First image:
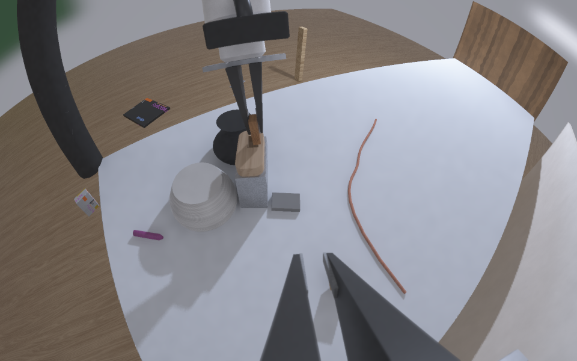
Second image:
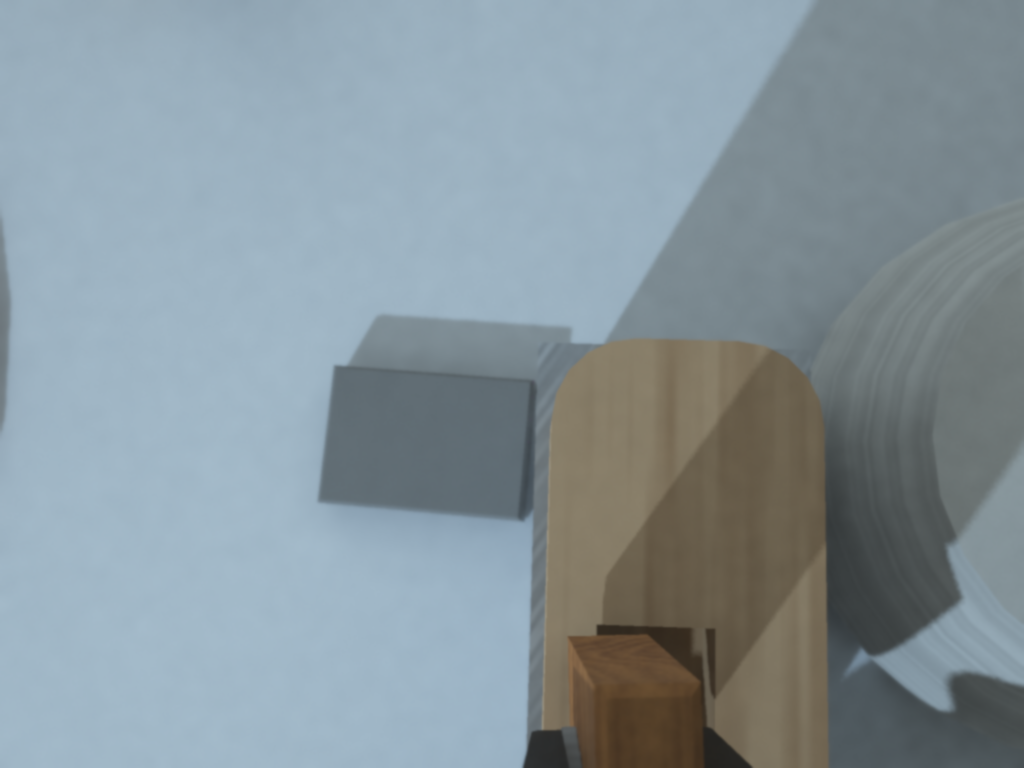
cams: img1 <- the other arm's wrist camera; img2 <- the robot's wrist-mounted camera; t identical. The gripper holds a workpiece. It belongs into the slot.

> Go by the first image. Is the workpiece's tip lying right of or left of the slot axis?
Right
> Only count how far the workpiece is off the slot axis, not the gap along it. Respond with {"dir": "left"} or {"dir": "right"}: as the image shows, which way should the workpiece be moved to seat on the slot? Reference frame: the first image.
{"dir": "left"}
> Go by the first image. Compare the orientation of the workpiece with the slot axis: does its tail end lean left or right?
Left
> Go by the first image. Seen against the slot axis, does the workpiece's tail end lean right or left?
Left
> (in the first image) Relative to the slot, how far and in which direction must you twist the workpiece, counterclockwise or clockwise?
Twist it 3° clockwise.
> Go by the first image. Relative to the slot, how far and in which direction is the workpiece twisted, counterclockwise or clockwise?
It's twisted 3° counterclockwise.
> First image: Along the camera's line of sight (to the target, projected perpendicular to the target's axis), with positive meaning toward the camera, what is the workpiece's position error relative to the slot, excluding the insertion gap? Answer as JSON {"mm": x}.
{"mm": 2.3}
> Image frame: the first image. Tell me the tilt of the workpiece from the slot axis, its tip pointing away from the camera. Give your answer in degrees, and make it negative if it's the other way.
-3
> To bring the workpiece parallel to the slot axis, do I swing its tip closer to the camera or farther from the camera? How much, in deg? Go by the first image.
Farther, 3 degrees
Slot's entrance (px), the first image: (253, 141)
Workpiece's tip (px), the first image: (257, 140)
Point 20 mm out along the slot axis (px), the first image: (250, 129)
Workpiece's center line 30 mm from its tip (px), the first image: (253, 120)
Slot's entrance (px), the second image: (654, 726)
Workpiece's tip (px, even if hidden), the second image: (608, 714)
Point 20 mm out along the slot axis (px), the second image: (677, 758)
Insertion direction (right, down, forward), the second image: [0.02, 0.16, 0.99]
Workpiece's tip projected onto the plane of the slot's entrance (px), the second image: (607, 711)
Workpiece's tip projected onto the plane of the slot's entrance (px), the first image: (257, 141)
